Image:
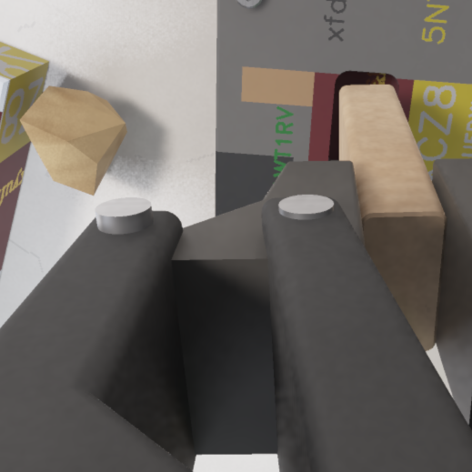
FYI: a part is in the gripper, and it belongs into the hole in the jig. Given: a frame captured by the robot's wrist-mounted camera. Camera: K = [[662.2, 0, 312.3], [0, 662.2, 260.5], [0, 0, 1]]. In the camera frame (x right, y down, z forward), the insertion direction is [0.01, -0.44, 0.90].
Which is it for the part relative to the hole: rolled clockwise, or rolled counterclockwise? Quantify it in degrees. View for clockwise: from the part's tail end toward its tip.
Counterclockwise, 5 deg

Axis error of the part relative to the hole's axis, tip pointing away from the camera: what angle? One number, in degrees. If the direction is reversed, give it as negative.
-5

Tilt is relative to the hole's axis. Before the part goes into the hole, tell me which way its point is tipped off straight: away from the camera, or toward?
Toward

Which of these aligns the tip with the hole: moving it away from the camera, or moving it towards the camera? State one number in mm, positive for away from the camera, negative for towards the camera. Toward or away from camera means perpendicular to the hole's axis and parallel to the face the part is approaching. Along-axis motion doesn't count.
+1.5

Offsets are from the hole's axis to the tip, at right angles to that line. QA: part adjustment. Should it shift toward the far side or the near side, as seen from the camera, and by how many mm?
Far side, 1.5 mm
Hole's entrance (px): [362, 129]
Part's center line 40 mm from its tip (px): [394, 260]
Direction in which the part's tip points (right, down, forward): [-0.01, -0.52, 0.86]
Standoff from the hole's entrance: 11.2 mm
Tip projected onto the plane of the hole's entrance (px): [361, 121]
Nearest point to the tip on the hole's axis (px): [366, 147]
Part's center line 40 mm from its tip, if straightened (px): [389, 234]
